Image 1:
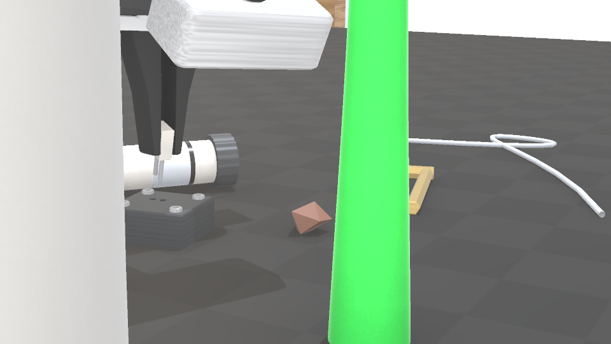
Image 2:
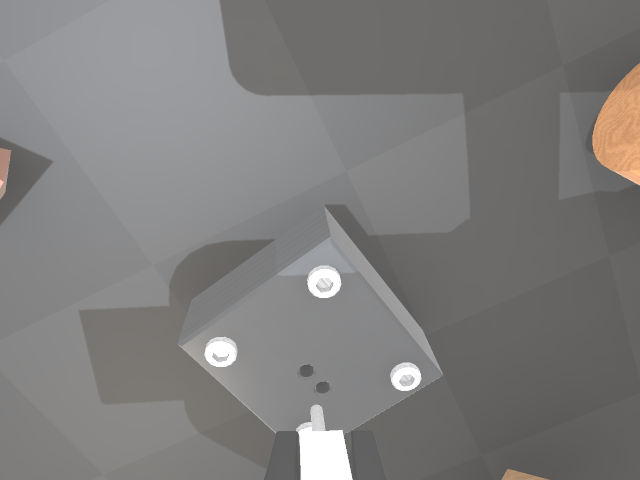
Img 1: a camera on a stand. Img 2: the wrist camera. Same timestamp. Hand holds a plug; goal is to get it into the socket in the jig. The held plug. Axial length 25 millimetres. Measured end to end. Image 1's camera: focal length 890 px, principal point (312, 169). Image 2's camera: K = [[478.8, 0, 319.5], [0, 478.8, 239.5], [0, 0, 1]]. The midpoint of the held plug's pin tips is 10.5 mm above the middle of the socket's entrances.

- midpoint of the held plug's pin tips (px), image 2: (316, 424)
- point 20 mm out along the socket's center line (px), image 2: (323, 471)
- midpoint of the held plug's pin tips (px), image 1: (157, 176)
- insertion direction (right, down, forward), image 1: [-0.01, 0.97, 0.23]
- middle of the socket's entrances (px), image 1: (157, 199)
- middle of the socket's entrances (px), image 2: (314, 380)
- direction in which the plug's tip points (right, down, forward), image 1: [-0.16, 0.89, 0.42]
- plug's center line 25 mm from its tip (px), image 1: (162, 126)

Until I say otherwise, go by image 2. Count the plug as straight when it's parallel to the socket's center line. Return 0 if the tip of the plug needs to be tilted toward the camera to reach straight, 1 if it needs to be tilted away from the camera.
0

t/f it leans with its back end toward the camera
true
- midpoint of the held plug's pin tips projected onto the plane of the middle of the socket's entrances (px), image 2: (313, 381)

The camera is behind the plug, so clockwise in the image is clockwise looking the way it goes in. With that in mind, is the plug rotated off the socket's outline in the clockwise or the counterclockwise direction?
It's rotated off in the clockwise direction.

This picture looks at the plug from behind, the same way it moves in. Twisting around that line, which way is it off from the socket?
Clockwise.
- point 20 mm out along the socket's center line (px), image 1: (156, 156)
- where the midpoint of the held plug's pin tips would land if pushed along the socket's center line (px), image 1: (158, 199)

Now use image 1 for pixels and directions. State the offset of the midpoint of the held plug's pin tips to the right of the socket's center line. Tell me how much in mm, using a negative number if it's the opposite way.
+0.2

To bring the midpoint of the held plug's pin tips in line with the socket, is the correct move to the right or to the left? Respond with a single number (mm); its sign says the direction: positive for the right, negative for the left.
-0.2
